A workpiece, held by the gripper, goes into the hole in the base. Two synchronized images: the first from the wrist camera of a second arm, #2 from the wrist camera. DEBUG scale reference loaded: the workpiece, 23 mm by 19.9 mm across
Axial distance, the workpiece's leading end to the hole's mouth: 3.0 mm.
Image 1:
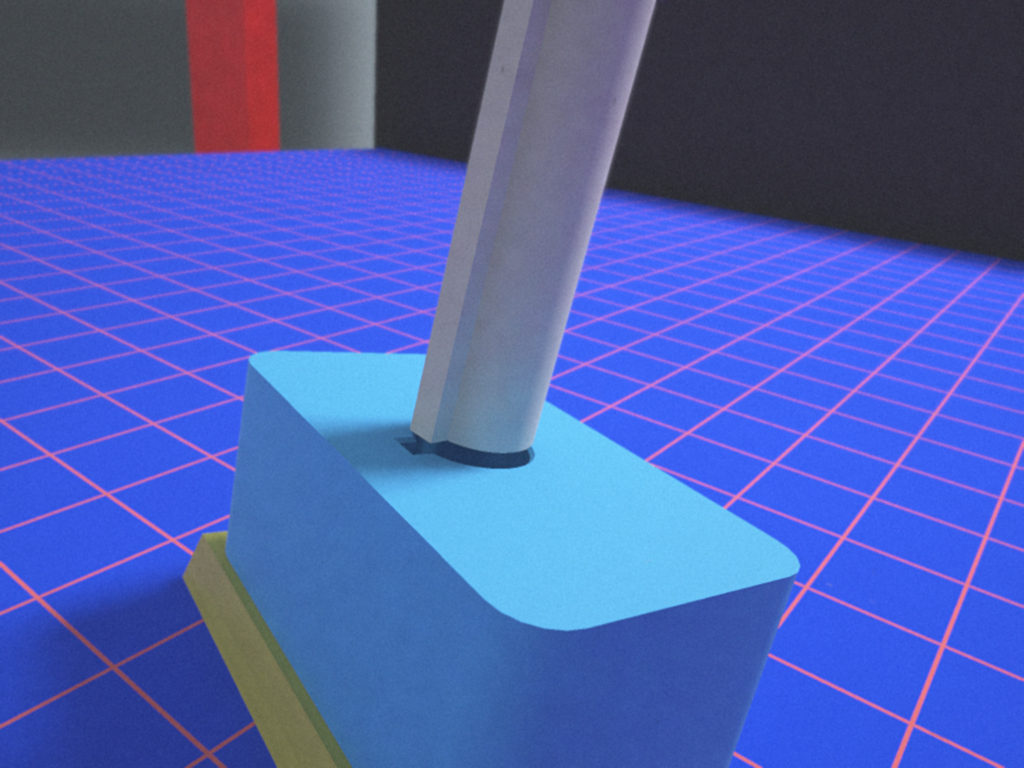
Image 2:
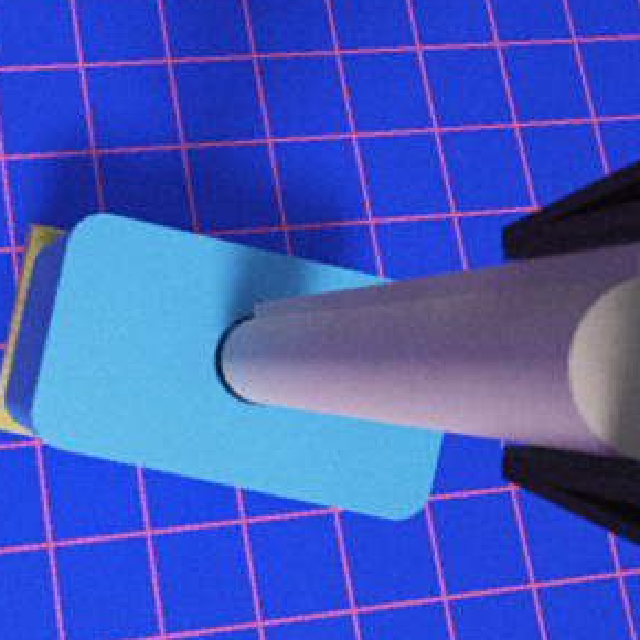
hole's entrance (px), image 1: [474, 442]
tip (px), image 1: [477, 425]
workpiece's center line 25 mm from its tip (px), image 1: [512, 285]
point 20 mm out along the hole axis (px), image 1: [497, 330]
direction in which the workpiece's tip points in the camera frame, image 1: [-0.24, 0.92, 0.32]
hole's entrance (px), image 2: [257, 359]
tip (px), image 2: [264, 360]
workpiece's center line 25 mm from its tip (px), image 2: [326, 361]
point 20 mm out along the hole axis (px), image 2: [308, 361]
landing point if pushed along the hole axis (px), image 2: [257, 359]
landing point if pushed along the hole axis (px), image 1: [474, 442]

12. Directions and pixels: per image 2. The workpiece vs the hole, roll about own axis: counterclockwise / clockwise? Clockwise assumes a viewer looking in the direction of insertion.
counterclockwise

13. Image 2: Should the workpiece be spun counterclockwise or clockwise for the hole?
Clockwise

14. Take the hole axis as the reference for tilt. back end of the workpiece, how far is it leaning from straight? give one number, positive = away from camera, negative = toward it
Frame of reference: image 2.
-3°

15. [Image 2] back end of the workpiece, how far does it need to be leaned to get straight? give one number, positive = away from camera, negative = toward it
+3°

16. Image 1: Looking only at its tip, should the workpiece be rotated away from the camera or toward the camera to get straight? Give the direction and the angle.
Toward the camera, 3°

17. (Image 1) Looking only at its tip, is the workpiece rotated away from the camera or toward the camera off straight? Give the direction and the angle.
Away from the camera, 3°
